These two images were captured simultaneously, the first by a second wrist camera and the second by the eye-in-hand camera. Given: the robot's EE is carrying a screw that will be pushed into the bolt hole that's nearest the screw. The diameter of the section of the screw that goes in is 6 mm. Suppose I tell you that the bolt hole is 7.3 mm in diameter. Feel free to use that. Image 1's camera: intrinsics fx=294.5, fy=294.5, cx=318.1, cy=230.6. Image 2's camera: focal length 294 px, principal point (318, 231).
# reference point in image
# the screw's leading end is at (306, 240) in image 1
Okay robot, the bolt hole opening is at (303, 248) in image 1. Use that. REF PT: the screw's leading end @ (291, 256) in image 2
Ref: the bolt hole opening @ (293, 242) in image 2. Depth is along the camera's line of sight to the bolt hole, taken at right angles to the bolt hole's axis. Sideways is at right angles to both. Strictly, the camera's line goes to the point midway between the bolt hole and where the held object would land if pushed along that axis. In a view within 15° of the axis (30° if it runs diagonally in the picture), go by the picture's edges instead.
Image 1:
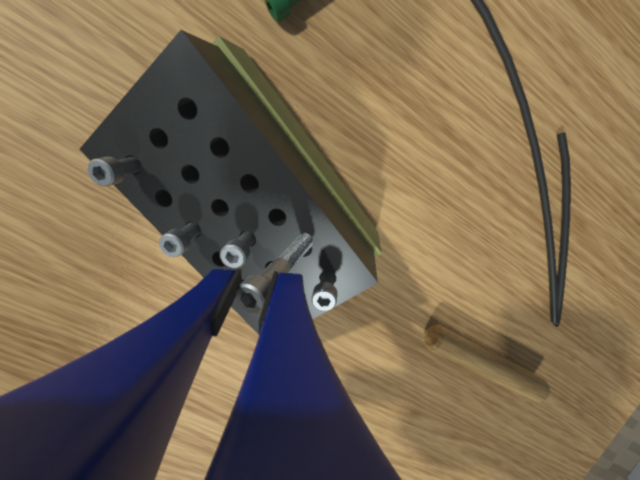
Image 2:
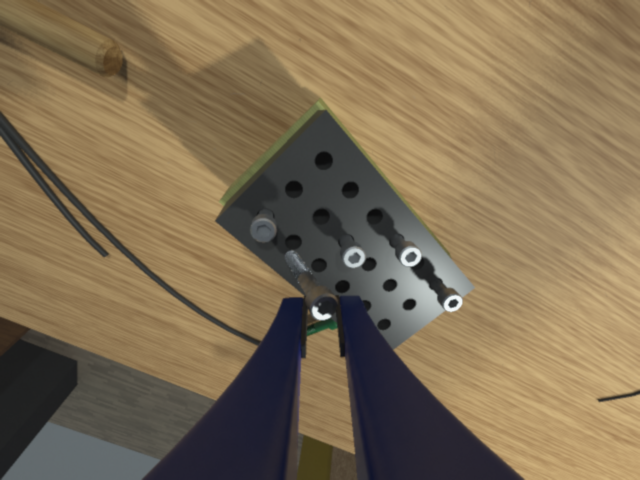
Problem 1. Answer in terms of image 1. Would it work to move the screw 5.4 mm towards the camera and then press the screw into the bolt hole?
No. That move goes the wrong way. Swing the screw's back end 12 deg right and 6 deg towards the camera, pivoting on its tip. Shift the screw 5.4 mm away from the camera. Then slide it straight in.
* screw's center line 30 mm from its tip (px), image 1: (266, 281)
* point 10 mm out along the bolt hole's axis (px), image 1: (298, 260)
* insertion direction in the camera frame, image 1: [0.12, -0.38, 0.92]
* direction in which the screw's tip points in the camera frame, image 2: [-0.34, -0.32, 0.88]
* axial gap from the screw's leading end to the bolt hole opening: 3.1 mm
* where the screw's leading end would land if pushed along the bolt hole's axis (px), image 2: (291, 253)
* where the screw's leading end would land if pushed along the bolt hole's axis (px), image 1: (307, 237)
